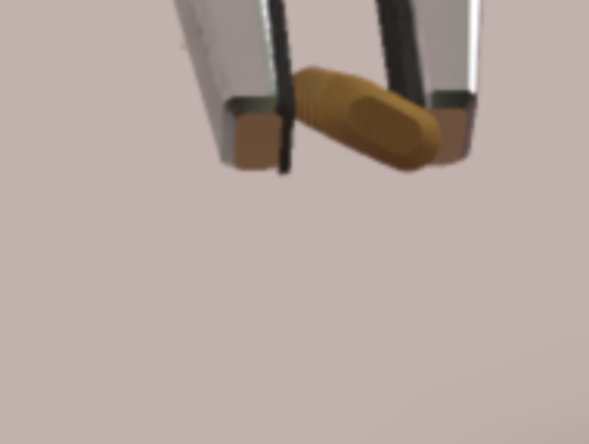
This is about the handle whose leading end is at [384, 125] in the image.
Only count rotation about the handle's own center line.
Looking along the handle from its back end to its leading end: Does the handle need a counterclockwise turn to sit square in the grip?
no

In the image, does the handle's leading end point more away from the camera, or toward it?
toward
